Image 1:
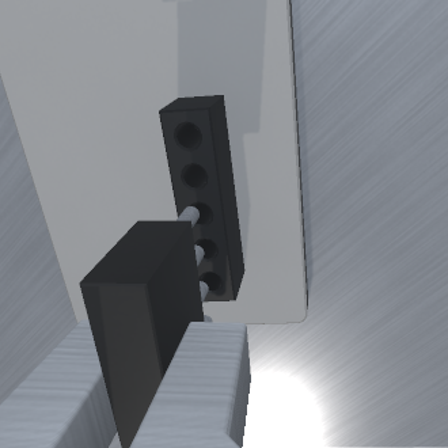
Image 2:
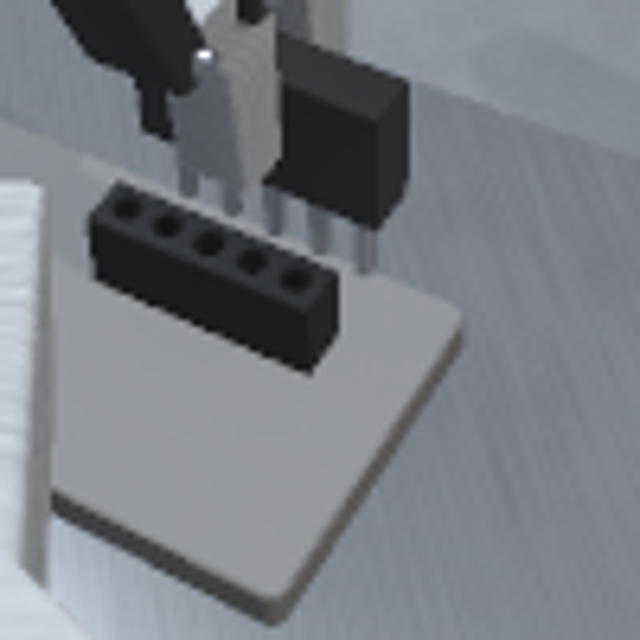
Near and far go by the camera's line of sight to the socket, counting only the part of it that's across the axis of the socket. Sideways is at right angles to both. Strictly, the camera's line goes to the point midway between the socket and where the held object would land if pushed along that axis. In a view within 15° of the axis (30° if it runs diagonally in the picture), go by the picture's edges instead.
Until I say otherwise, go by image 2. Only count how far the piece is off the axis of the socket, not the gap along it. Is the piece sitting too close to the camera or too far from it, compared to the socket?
Too close

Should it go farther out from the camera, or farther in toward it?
Farther out from the camera, 6 mm.

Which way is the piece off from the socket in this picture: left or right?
right

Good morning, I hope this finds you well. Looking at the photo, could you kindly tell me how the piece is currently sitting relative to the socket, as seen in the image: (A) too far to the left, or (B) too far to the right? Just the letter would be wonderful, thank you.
B

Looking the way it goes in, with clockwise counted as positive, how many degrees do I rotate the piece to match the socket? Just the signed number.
-2

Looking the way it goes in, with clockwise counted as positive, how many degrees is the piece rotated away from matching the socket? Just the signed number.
+2
